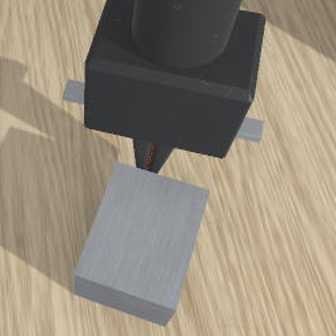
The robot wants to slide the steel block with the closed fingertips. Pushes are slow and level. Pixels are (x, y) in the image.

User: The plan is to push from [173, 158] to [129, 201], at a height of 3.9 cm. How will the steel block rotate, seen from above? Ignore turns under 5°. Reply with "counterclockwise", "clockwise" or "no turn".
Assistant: counterclockwise
